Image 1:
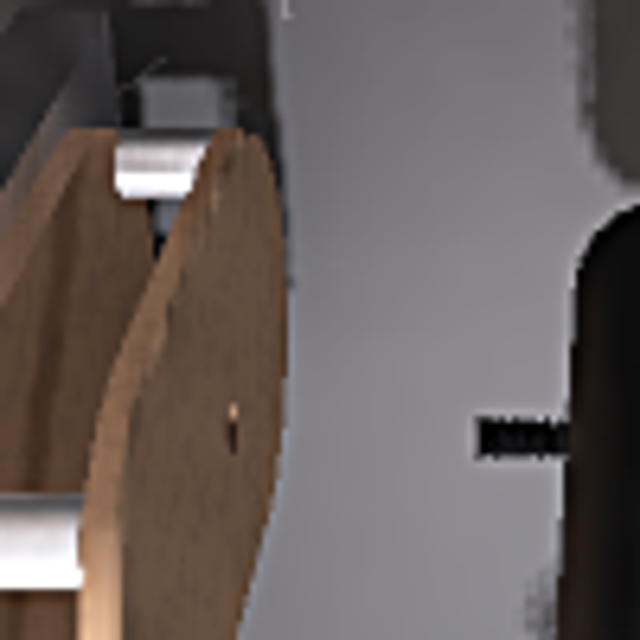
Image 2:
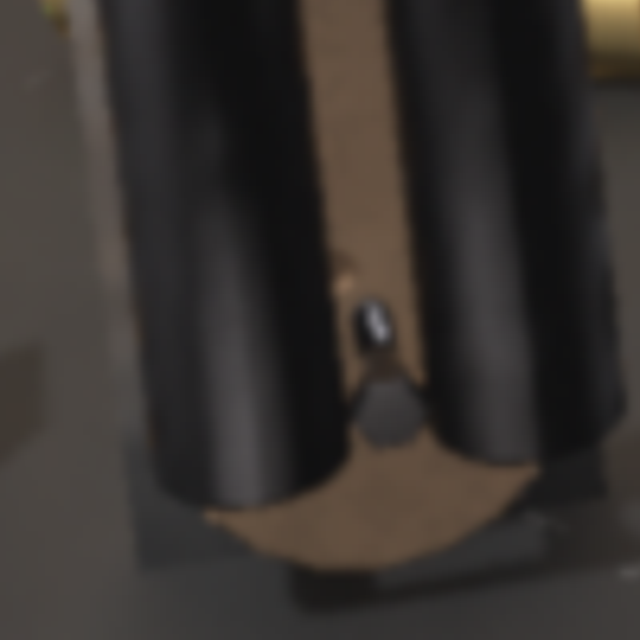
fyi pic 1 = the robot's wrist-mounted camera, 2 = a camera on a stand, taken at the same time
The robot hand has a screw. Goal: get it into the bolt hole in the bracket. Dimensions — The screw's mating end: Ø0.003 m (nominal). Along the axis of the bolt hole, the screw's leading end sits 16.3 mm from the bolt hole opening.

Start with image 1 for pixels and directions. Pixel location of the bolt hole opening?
(233, 430)

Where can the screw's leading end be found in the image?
(477, 437)

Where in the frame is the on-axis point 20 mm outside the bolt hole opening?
(538, 432)

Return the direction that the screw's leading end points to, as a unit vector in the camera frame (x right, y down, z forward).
[-1.00, -0.02, 0.00]

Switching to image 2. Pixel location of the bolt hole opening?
(332, 270)

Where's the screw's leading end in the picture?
(370, 316)

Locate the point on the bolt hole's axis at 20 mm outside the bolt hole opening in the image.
(356, 384)

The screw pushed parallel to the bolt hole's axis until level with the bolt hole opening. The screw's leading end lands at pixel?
(350, 226)

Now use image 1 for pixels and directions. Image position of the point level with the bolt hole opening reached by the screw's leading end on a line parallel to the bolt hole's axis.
(222, 435)

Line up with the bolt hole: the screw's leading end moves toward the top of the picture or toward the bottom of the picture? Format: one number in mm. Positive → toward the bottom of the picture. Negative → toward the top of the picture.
0

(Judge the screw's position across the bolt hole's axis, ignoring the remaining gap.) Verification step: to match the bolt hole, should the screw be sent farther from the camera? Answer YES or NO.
YES

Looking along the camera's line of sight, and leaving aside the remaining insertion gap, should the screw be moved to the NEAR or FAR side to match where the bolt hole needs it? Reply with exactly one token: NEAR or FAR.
FAR
